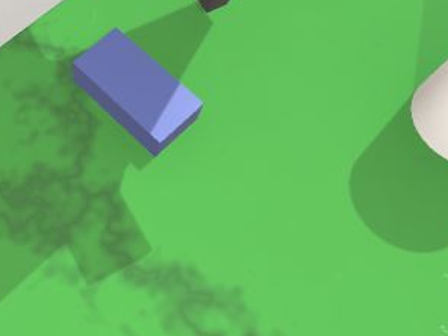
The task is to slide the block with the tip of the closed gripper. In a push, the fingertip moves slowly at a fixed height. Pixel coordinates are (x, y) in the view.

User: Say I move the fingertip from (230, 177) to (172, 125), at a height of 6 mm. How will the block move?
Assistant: It slides along with almost no turn.
